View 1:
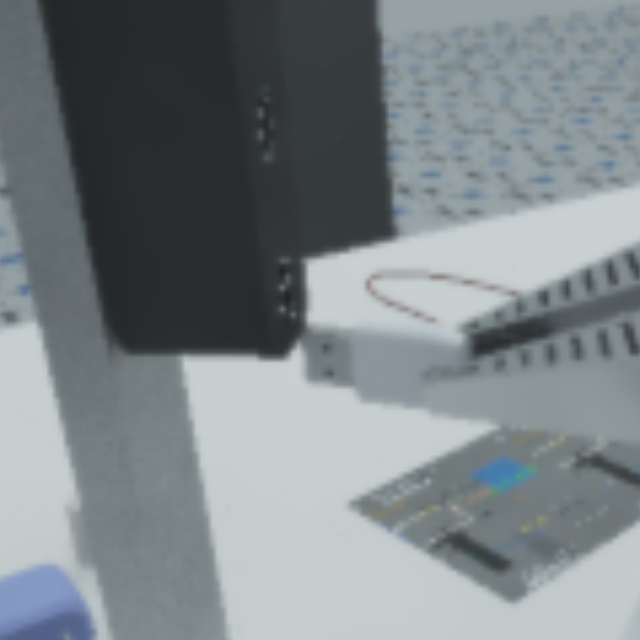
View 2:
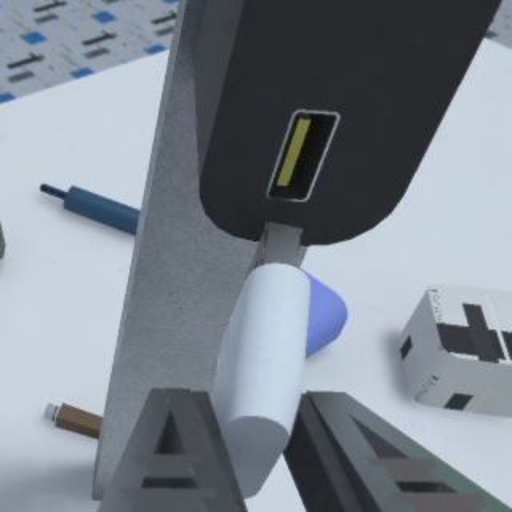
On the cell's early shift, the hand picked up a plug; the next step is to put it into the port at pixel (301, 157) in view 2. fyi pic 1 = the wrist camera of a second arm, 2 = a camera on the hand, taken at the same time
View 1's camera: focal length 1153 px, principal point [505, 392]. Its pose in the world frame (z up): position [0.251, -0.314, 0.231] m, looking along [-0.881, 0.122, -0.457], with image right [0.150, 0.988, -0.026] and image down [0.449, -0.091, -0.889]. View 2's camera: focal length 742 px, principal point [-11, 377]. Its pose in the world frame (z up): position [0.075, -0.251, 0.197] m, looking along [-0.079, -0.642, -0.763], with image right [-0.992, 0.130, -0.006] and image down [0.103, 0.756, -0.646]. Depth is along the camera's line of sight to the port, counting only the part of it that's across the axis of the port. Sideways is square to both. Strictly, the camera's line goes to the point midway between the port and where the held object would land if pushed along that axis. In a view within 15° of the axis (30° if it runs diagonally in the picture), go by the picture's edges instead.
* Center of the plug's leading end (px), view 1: [307, 353]
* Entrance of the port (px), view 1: [285, 290]
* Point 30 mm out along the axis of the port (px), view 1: [428, 294]
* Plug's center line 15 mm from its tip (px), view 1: [372, 360]
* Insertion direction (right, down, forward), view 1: [-0.99, -0.04, 0.13]
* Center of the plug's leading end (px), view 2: [270, 258]
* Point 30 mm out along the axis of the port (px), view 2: [334, 324]
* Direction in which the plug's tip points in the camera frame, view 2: [0.32, -0.73, 0.61]
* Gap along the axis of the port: 3 mm
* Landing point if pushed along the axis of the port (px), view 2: [268, 243]
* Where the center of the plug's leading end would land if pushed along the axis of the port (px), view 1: [292, 352]
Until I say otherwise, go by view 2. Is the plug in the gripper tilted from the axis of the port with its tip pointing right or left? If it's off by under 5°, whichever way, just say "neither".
Right
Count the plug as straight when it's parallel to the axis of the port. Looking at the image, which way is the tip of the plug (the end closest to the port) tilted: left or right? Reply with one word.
right
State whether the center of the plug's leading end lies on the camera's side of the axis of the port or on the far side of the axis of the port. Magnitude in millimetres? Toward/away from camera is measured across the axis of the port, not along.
13 mm to the far side
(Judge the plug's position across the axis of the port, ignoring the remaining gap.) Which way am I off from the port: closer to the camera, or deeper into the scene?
Deeper into the scene.
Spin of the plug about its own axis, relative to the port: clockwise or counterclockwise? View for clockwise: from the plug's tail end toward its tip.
Clockwise
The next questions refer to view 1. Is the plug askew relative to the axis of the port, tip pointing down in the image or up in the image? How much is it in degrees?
4° up
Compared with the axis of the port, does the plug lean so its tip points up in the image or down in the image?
Up
